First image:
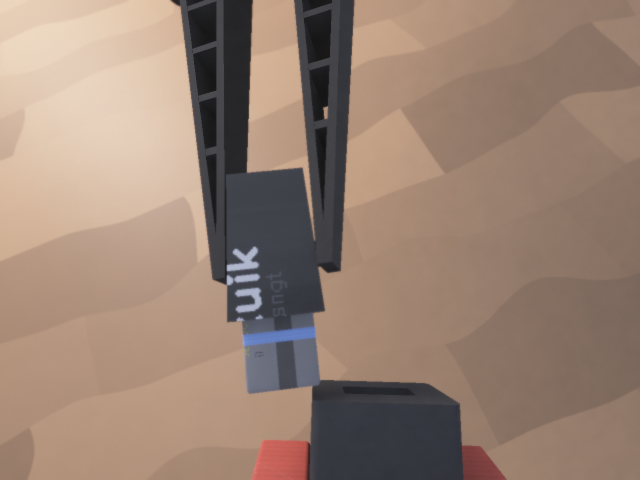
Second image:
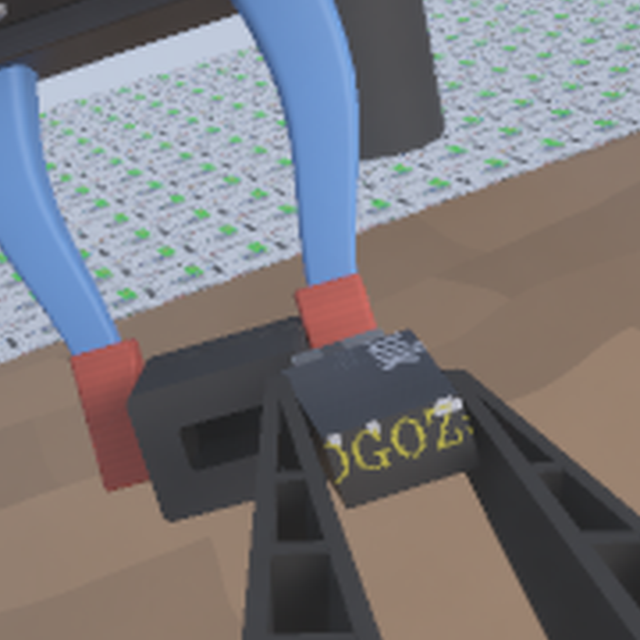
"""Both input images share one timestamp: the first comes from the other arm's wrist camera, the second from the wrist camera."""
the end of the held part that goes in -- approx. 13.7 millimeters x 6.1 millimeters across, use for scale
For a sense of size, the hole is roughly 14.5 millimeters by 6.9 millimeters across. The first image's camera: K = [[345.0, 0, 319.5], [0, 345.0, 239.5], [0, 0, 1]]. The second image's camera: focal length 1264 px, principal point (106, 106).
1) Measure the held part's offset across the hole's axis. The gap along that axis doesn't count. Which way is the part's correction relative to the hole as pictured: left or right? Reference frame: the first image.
Right
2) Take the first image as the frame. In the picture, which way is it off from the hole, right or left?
left
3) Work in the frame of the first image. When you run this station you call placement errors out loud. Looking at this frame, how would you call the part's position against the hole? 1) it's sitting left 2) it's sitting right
1
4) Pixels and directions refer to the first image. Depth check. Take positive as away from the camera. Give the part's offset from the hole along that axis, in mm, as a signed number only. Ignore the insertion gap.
-8.1
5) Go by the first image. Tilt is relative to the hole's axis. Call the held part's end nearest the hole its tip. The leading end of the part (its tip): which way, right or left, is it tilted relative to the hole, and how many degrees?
Right, 8°
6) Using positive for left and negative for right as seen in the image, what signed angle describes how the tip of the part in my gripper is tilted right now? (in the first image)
-8°
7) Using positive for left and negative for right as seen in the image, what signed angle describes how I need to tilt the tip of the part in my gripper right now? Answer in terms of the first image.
8°
